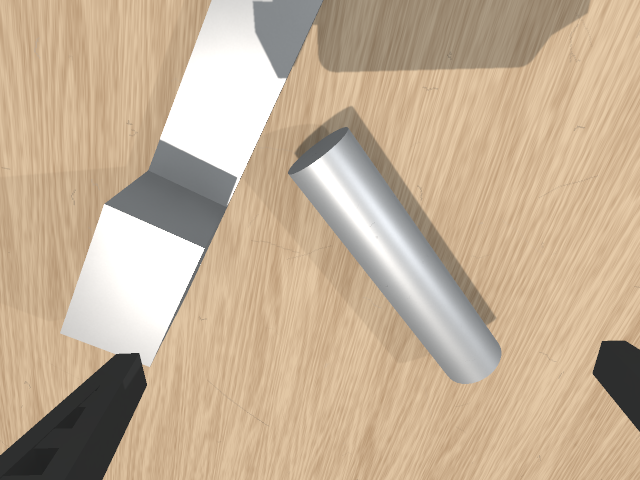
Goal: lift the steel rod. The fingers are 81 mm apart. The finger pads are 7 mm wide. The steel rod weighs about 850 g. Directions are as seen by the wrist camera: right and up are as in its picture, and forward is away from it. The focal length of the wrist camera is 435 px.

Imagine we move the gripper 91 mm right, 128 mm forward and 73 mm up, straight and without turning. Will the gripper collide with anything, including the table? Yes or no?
Yes

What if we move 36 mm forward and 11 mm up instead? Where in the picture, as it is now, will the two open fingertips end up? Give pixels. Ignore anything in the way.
(199, 284) and (508, 276)

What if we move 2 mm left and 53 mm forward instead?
(207, 317) and (477, 310)
